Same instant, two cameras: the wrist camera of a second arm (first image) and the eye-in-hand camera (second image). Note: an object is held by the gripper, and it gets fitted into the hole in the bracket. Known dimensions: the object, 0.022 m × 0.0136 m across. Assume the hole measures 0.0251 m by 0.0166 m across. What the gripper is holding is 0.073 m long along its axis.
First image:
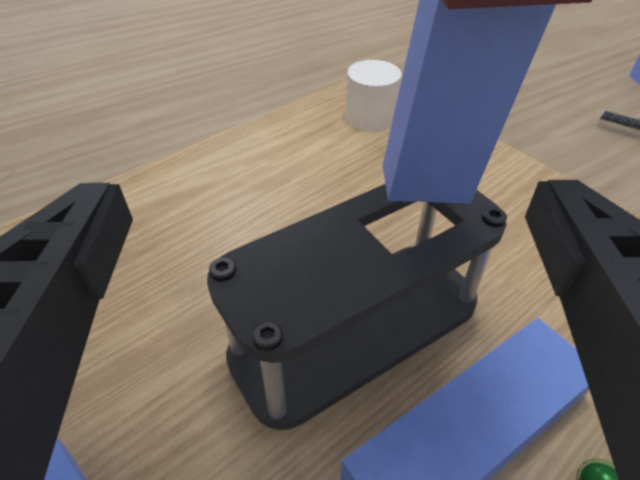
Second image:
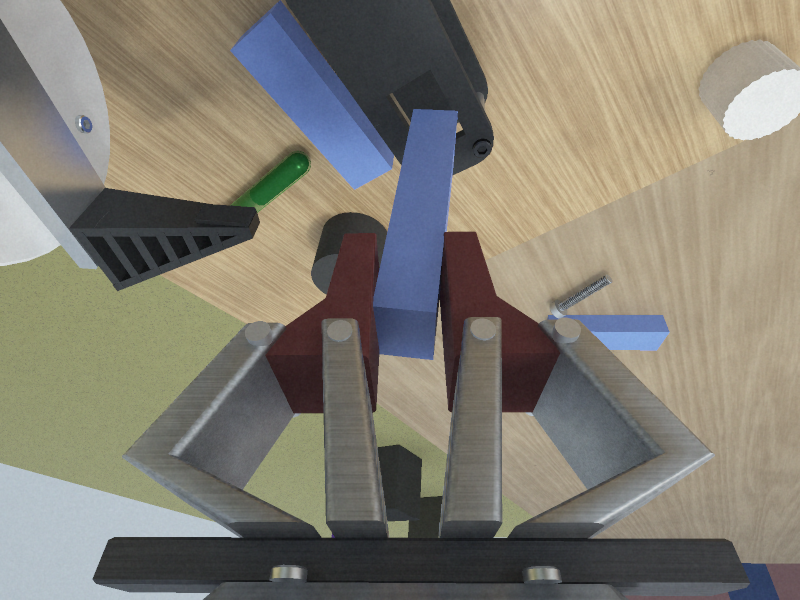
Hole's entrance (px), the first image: [411, 219]
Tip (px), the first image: [425, 184]
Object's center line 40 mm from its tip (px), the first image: [470, 44]
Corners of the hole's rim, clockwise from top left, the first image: [357, 219], [425, 188], [464, 220], [394, 256]
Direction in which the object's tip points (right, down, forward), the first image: [-0.08, 0.65, 0.75]
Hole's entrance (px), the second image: [427, 116]
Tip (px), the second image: [434, 141]
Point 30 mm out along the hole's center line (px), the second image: [423, 168]
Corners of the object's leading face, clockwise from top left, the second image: [413, 108], [457, 110], [453, 170], [414, 167]
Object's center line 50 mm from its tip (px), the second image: [416, 258]
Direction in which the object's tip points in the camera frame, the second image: [0.14, -0.82, 0.56]
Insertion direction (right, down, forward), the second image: [0.07, -0.78, 0.62]
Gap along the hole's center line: 10.5 mm
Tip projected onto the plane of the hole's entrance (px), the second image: [435, 124]
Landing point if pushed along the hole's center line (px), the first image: [419, 212]
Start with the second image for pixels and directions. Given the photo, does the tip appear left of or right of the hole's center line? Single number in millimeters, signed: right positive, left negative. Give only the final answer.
2.9
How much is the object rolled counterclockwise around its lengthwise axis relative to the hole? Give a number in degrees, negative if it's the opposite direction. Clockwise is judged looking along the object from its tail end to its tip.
-31
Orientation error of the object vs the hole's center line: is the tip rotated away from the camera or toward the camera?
Toward
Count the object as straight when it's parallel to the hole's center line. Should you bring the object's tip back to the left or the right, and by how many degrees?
The left, 4°
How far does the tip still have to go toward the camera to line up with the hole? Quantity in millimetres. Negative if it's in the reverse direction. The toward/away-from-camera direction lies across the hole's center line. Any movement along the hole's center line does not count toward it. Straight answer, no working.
2.9
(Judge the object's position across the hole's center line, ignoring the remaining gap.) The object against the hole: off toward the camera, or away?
away
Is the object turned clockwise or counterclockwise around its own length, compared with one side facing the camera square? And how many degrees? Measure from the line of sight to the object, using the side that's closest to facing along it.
Counterclockwise, 6 degrees
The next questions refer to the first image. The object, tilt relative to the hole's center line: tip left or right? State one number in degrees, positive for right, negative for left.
-5
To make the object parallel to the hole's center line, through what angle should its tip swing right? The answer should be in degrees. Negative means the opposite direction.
5
